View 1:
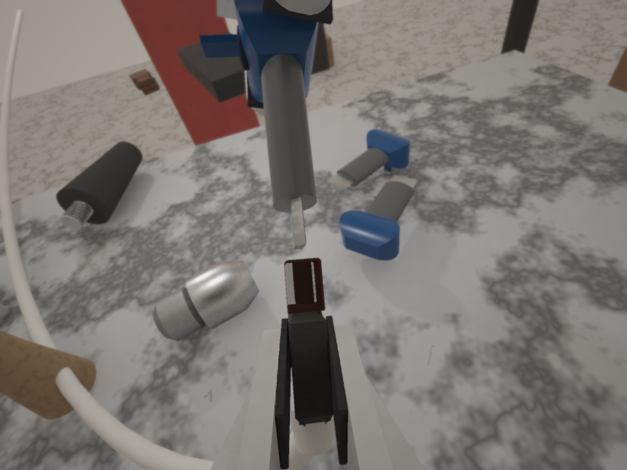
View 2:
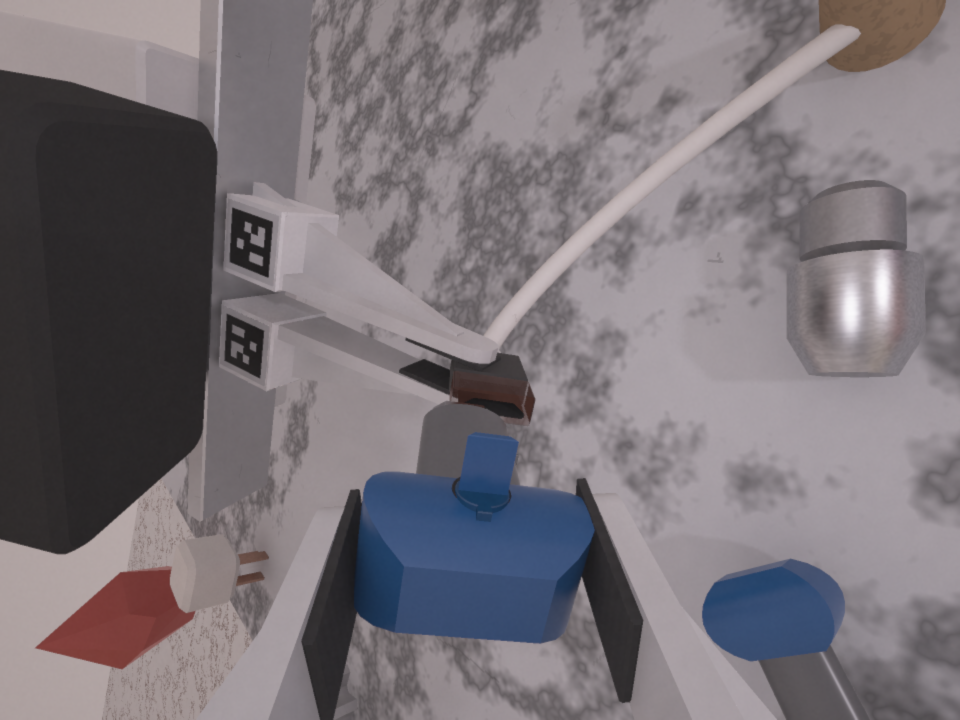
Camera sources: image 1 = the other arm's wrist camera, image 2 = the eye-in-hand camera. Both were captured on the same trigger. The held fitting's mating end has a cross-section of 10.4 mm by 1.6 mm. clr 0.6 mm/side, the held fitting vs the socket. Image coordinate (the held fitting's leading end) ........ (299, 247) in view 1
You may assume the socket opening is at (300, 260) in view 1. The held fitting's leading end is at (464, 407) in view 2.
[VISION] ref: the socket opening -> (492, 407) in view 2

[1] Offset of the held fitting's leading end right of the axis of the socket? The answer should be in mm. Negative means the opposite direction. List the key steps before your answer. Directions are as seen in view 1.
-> Tip at (299, 247), socket at (300, 260)
Gap along the axis ≈ 1.9 mm
Pushed straight in, it lands at (300, 259)
Its miss has a component of 0.2 px left
Scale that way ≈ 6.07 px/mm
Offset = 0.2 / 6.07 = 0.0 mm
So: 0.0

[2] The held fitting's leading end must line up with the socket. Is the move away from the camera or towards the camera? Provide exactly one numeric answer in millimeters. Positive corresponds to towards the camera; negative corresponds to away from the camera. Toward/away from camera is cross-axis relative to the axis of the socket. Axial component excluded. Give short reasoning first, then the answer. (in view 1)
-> View 1: tip at (299, 247), socket at (300, 260)
View 2: tip at (464, 407), socket at (492, 407)
Let g be the gap along the axis, d the offset away from view 1's camera, and s the offset to the right in view 1
s ≈ 0.0 mm
In view 1 it looks 2.1 mm out along the axis: 1.0 g - 0.04 d = 2.1
In view 2 it looks -4.7 mm across the axis (right is positive): 0.92 d - 0.38 s = -4.7
Solving: g = 1.9 mm, d = -5.1 mm
So: -5.1

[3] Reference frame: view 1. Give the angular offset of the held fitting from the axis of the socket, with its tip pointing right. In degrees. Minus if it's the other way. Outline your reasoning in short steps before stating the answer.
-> Tip at (299, 247)
30 mm back along its center line: (281, 70)
If it were straight, that would be at (285, 70)
The difference has a component of 4.1 px left
At about 5.96 px/mm, that's 4.1 / 5.96 = 0.7 mm
Its tail end leans asin(0.7 / 30) = 1° that way, so its tip points right
So: 1
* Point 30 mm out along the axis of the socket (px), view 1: (287, 97)
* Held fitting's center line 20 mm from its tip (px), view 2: (467, 470)
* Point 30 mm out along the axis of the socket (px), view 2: (512, 520)
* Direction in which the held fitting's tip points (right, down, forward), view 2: [-0.06, -0.32, 0.95]
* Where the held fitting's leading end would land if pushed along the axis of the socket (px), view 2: (464, 402)

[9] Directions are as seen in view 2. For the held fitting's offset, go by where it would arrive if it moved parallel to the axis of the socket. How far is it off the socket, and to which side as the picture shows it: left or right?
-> 4.8 mm to the left

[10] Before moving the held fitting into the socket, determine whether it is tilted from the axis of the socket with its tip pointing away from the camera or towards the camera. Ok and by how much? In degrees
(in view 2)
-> Away, 1°

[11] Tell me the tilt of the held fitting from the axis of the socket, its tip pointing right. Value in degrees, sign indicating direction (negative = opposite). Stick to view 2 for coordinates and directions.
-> 0
